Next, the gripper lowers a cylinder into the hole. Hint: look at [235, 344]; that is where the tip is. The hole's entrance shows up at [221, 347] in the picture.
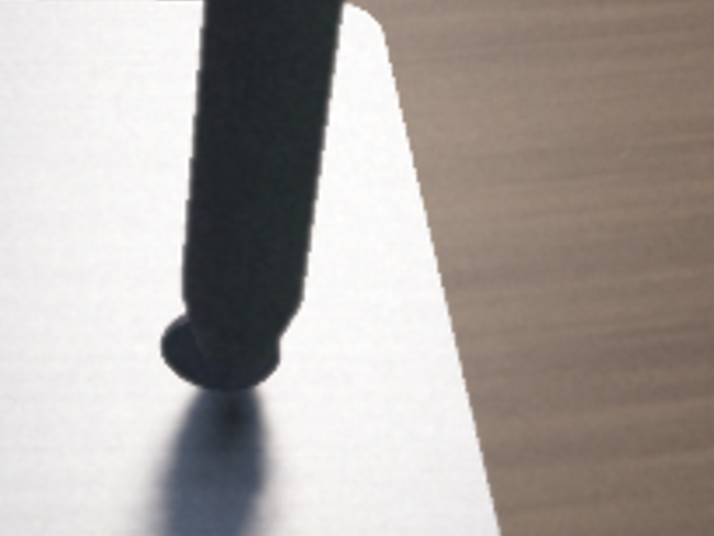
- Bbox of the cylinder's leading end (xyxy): [198, 319, 273, 370]
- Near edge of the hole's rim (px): [216, 391]
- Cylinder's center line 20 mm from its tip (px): [252, 191]
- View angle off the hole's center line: 46 degrees
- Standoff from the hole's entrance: 3.5 mm
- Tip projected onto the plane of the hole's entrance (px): [233, 369]
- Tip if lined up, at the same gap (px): [223, 323]
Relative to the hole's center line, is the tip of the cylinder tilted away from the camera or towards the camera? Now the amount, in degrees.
0 degrees
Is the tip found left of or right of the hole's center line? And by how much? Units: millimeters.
1.5 mm right
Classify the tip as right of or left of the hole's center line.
Right
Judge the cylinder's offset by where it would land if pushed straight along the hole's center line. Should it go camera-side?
No.
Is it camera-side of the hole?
Yes.
